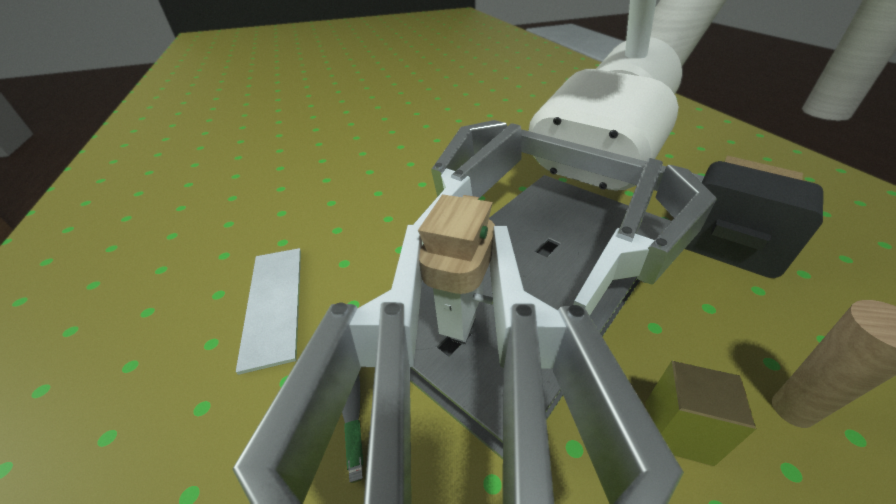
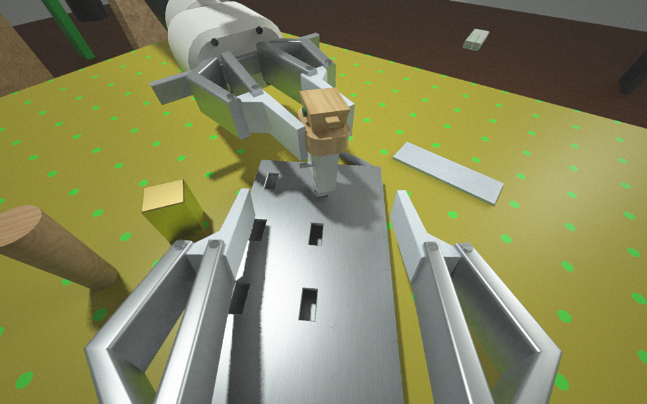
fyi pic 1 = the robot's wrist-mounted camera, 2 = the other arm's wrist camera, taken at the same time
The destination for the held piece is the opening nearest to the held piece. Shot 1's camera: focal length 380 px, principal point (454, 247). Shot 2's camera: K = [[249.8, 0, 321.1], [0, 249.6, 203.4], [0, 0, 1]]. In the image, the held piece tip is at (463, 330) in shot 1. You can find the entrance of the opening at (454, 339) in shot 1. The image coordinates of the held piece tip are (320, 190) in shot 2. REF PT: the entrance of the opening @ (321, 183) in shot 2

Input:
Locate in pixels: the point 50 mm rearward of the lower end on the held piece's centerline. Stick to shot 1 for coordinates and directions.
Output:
(458, 252)

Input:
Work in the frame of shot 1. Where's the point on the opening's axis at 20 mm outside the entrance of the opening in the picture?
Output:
(453, 312)

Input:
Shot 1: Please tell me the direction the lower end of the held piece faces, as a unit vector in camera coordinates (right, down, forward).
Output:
[0.05, 0.75, 0.66]

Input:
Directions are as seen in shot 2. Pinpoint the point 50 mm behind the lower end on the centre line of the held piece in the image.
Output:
(322, 130)

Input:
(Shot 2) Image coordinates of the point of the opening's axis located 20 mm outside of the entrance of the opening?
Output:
(321, 163)

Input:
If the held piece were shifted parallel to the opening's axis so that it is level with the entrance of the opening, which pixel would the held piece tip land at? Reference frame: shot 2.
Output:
(320, 190)

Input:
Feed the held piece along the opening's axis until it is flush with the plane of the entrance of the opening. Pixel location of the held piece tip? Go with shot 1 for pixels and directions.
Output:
(463, 331)

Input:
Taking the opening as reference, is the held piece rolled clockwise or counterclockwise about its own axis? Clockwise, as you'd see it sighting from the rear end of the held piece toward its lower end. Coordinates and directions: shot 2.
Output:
counterclockwise

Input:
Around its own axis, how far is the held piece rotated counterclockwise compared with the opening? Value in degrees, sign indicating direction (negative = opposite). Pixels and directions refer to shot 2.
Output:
+20

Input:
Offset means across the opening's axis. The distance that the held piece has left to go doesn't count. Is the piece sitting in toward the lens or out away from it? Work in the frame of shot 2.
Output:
in

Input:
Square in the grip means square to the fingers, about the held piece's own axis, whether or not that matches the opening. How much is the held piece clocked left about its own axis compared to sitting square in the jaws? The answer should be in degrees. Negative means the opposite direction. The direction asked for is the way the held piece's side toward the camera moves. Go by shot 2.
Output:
+20

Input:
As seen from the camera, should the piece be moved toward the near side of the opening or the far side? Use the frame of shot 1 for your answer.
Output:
near

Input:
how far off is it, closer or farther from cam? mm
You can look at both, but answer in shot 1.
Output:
farther, 4.9 mm
